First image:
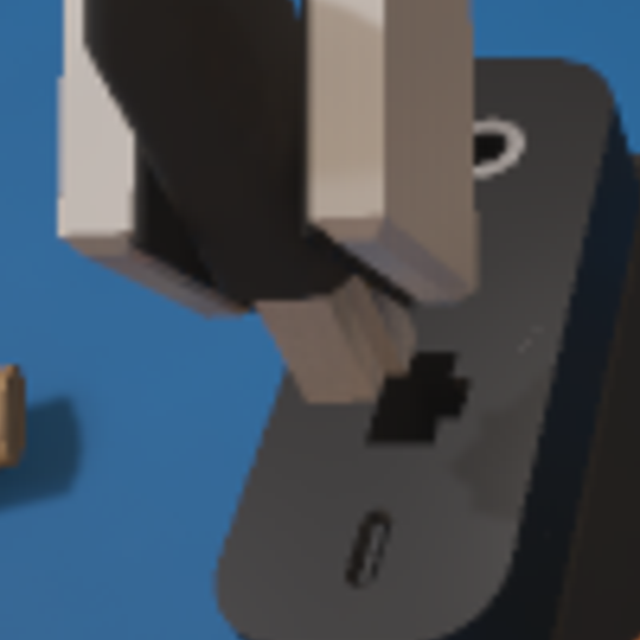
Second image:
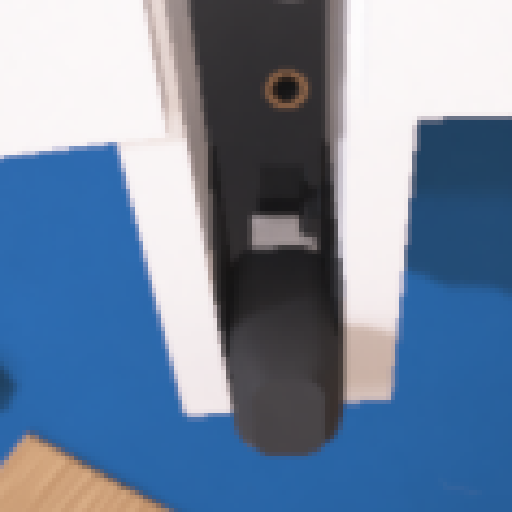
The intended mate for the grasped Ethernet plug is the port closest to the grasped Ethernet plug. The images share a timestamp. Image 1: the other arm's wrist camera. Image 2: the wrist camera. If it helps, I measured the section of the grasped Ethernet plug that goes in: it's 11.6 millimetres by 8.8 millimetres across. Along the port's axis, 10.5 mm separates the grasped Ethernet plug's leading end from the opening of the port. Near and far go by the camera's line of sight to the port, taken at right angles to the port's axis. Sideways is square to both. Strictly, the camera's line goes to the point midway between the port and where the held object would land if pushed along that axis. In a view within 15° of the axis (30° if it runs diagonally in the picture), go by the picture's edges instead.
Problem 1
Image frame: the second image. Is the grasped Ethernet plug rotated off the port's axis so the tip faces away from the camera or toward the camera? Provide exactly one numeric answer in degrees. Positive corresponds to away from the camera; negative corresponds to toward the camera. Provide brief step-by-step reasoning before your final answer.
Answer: If it were straight, the grasped Ethernet plug would be seen about 28° from end-on
It's seen about 23° from end-on
Its back end leans 28 - 23 = 5° toward the camera, so its tip points away from the camera
So: 5

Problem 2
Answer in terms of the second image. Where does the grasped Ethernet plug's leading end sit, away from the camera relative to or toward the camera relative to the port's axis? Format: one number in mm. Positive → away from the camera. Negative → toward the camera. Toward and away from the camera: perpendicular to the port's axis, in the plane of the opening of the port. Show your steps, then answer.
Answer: The second image: tip at (276, 253), port at (283, 202)
The first image: tip at (356, 359), port at (412, 397)
Let g be the gap along the axis, d the offset away from the second image's camera, and s the offset to the right in the second image
s ≈ -1.6 mm
In the second image it looks 7.4 mm out along the axis: 0.43 g + 0.9 d + 0.01 s = 7.4
In the first image it looks 5.6 mm out along the axis: 0.67 g - 0.65 d - 0.36 s = 5.6
Solving: g = 10.6 mm, d = 3.2 mm
So: 3.2
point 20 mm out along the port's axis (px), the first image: (343, 269)
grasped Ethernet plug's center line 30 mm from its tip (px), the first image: (236, 111)
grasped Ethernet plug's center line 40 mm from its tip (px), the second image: (286, 389)
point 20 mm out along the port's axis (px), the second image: (288, 265)
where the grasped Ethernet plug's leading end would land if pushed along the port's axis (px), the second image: (274, 221)
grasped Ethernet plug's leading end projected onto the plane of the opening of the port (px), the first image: (393, 422)

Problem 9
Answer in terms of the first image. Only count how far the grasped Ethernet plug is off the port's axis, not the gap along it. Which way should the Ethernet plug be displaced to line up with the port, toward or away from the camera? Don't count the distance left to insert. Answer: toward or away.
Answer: away

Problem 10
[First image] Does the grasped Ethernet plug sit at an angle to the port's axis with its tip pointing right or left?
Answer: left

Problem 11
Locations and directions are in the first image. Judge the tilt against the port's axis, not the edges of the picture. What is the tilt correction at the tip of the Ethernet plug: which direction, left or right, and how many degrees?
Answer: Right, 3°

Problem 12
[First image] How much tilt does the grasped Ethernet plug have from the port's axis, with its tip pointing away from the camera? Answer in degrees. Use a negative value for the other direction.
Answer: -4

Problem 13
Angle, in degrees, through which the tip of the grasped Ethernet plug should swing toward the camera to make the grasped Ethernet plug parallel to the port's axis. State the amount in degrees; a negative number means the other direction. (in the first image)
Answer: -4
